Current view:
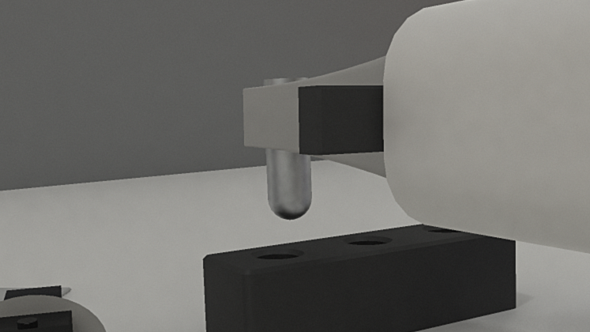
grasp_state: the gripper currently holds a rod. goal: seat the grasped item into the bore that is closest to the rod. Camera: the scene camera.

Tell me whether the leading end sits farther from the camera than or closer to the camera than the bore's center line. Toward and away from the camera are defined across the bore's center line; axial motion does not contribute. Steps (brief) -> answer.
Leading end at [290, 219], bore at [277, 253]
Gap along the axis ≈ 10.9 mm
Pushed straight in, it lands at [291, 255]
Its miss has a component of 2.5 px closer to the camera
Scale that way ≈ 0.67 px/mm
Offset = 2.5 / 0.67 = 3.7 mm
Answer: Closer
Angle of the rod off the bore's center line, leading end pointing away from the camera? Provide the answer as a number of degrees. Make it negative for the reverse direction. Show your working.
If it were straight, the rod would be seen about 81° from end-on
It's seen about 81° from end-on
Its top leans 81 - 81 = 0°
Answer: 0
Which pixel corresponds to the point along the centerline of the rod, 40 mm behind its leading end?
[285, 81]
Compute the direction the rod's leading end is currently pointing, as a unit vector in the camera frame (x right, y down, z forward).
[0.04, 0.99, 0.09]
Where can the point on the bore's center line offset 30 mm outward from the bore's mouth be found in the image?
[273, 153]
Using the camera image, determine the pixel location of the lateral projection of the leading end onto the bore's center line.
[276, 217]
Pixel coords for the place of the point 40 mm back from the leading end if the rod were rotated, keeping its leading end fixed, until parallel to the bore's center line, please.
[285, 81]
